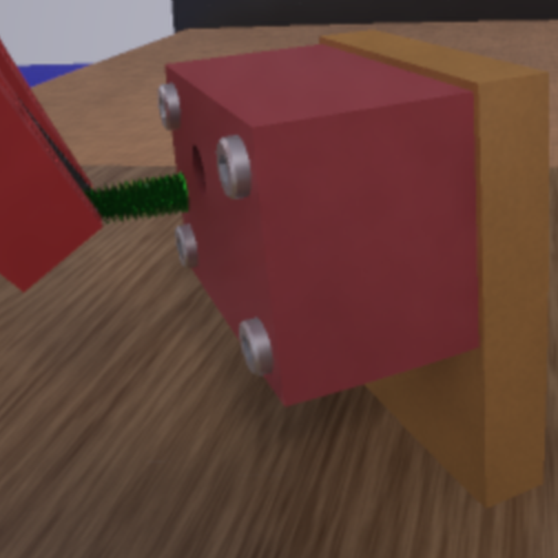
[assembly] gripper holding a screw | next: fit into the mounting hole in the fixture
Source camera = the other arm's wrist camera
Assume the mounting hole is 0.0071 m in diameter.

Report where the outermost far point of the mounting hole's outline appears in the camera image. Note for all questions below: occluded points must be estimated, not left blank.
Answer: (193, 171)
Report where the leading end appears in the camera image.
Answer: (185, 192)
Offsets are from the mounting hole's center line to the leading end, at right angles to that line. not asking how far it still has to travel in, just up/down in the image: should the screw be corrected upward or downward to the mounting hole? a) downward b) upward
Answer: b
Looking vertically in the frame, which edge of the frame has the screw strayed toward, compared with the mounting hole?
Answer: The bottom edge
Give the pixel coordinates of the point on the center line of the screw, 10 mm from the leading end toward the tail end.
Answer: (114, 202)
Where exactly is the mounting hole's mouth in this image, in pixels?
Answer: (198, 170)
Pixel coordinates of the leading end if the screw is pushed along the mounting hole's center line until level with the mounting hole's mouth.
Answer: (198, 189)
